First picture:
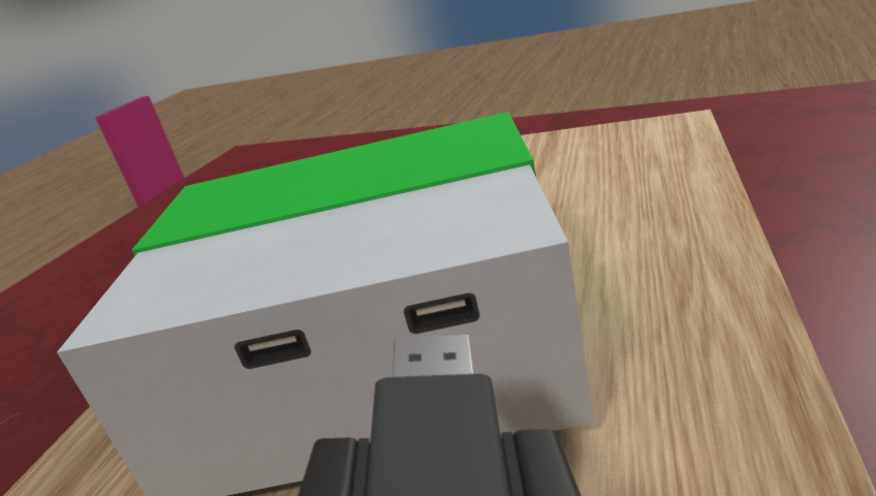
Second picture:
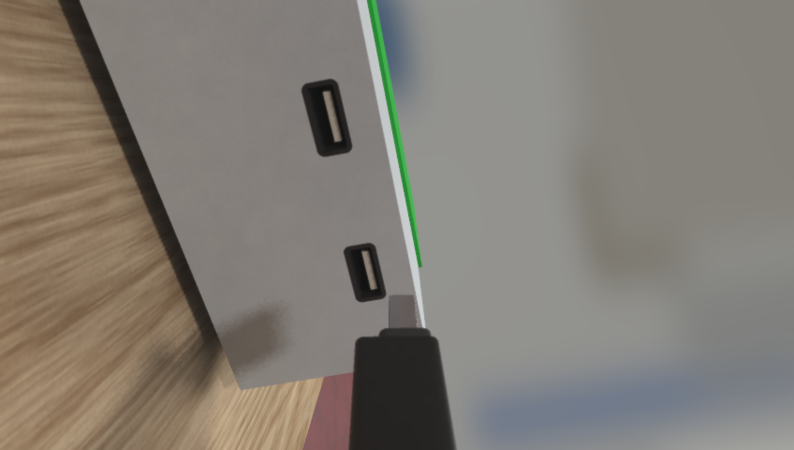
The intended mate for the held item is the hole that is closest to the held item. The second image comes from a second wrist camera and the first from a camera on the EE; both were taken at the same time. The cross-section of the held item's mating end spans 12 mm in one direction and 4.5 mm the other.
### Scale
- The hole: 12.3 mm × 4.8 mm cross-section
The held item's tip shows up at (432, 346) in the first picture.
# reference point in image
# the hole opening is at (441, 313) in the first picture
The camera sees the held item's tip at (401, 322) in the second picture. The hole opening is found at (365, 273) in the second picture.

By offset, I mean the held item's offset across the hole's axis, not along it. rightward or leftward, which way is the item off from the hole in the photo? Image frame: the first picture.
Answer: leftward

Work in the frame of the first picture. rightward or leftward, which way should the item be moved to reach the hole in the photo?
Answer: rightward

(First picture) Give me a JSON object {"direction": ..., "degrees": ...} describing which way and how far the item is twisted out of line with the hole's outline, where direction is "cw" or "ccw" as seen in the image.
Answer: {"direction": "cw", "degrees": 11}

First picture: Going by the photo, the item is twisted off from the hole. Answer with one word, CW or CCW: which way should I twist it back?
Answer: CCW

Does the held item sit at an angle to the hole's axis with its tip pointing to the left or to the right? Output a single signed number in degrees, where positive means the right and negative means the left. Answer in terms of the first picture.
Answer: 1

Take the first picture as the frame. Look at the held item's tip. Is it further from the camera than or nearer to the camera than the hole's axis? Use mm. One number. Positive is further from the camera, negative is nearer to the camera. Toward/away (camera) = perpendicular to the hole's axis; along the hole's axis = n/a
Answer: -6.8

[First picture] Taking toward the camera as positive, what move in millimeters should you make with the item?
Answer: -6.8 mm

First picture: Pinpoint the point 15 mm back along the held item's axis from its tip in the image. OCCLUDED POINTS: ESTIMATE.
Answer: (434, 410)

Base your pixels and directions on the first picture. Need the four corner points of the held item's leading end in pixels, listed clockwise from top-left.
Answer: (394, 336), (469, 333), (469, 356), (395, 359)

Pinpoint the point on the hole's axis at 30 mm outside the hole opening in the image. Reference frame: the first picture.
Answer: (451, 421)

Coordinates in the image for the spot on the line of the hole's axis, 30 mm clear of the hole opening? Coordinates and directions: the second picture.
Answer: (362, 371)

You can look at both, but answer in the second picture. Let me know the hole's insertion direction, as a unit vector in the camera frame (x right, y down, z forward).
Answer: [-0.03, -0.47, 0.88]

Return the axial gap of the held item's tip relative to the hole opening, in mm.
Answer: 20.0

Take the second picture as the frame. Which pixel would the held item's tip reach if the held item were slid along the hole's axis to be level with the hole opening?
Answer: (397, 263)

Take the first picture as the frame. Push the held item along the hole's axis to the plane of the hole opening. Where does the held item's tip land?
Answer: (428, 284)

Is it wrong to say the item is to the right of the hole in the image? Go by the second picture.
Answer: No

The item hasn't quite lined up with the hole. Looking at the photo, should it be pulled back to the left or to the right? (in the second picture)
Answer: It should be pulled back to the left.
